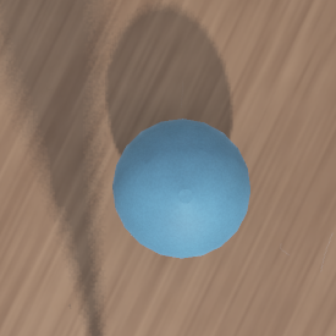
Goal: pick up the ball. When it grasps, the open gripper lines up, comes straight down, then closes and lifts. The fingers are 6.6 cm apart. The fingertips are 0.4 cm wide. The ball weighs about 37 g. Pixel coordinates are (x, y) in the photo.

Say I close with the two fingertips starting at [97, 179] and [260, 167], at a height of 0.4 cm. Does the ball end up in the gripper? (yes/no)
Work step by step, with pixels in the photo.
Way in: clear.
The fingers overlap it by 4.6 cm from their tips.
Width at the pads: 4.8 cm
Once gripped, the pads press on it head-on.
Weight: about 37 g
Center of mass: [181, 187], 0.4 cm horizontally from the middle of where it's gripped
The pads can hold that.
Answer: yes
